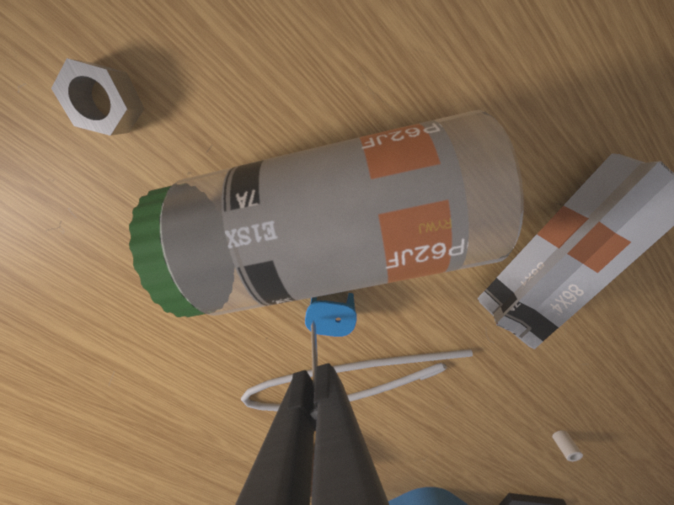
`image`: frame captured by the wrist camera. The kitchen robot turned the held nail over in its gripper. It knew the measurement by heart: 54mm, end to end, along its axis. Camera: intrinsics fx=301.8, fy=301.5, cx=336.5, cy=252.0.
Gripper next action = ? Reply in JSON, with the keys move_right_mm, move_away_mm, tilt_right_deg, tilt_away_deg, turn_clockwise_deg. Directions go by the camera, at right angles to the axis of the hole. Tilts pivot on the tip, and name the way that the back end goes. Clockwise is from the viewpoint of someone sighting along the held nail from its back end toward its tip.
{"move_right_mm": 14.0, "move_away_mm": 0.8, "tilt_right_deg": -5, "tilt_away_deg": -5, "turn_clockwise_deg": 0}
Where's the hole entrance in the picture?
(338, 320)
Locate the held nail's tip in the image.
(313, 320)
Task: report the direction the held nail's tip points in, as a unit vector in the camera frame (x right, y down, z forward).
[-0.09, -0.52, 0.85]
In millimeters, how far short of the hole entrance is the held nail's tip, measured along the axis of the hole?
2.0 mm
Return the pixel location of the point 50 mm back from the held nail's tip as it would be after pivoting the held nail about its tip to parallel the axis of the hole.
(305, 399)
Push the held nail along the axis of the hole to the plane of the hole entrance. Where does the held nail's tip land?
(313, 318)
